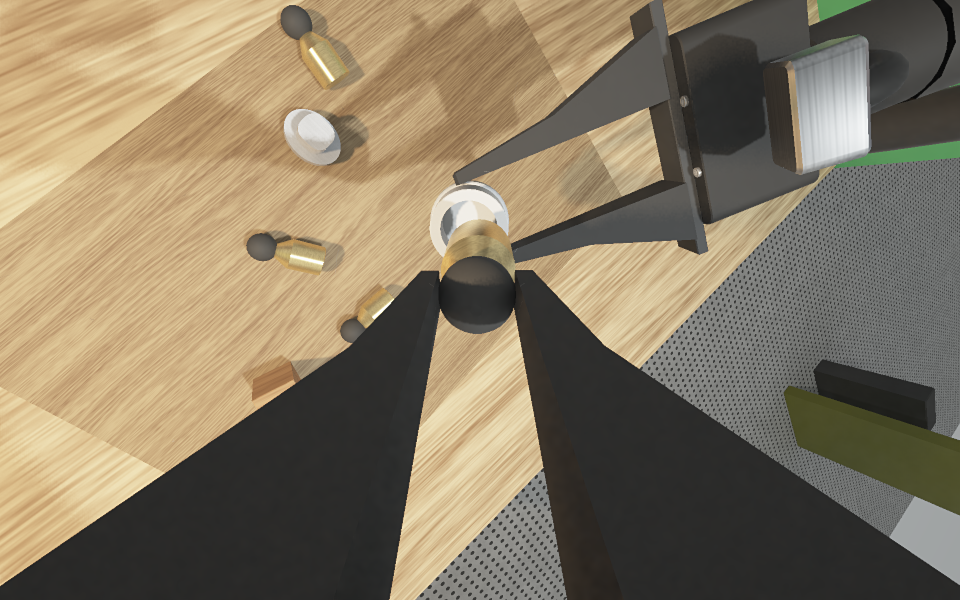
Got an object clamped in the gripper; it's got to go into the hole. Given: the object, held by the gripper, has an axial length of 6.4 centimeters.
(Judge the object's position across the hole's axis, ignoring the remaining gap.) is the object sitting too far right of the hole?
yes

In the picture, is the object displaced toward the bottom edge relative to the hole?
Yes

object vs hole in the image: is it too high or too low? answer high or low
low

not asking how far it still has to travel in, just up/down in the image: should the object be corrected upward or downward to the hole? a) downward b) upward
b
